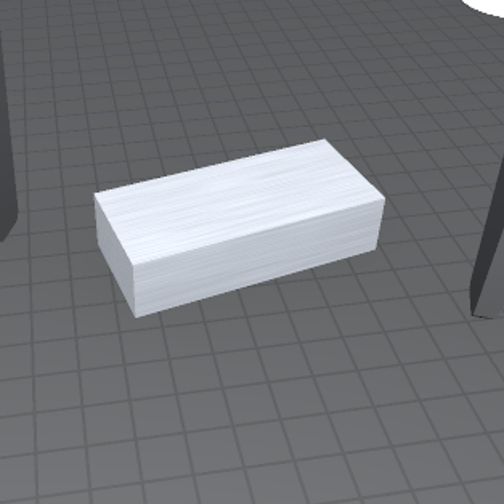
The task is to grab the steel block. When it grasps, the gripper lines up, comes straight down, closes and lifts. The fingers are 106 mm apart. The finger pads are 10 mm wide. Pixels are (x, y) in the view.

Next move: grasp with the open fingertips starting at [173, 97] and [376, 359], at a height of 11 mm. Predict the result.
It's held firmly, and lifts cleanly.
